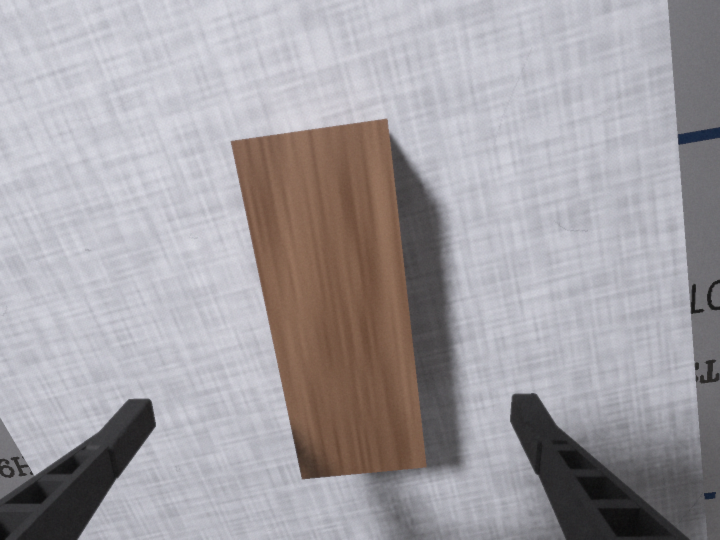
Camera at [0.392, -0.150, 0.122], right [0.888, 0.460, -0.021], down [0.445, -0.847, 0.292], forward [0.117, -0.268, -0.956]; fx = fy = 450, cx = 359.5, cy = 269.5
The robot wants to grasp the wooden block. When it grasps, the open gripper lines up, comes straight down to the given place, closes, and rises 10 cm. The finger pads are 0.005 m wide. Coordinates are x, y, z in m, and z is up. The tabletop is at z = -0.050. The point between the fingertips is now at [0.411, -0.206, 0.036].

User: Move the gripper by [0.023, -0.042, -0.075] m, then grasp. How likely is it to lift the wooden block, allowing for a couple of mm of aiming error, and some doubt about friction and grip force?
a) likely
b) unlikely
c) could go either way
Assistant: a
